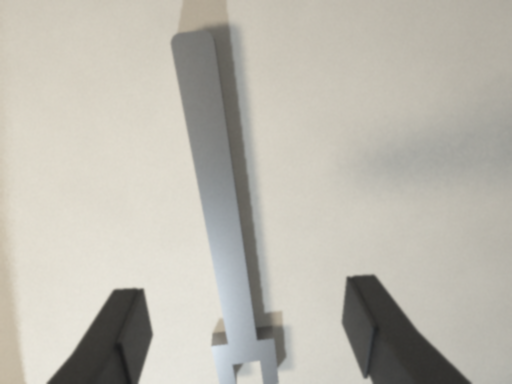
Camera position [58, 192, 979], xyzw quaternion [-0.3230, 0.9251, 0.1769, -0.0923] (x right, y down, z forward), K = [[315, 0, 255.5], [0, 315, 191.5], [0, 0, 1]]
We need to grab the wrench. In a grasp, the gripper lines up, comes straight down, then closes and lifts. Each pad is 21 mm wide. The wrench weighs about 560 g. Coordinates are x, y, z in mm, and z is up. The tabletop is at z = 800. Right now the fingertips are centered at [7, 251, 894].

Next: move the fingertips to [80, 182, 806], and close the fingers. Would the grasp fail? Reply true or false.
true

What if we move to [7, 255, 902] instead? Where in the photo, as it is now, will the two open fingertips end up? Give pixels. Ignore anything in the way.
[135, 339] and [342, 326]

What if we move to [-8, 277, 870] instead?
[161, 325] and [310, 316]
